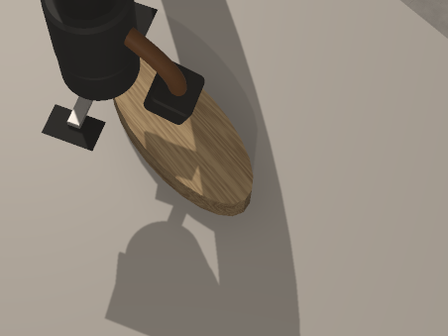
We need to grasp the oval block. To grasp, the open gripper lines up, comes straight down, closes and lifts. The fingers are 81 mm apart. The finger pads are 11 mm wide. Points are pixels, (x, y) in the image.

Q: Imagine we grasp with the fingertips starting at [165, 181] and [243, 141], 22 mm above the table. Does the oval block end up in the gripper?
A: Yes.
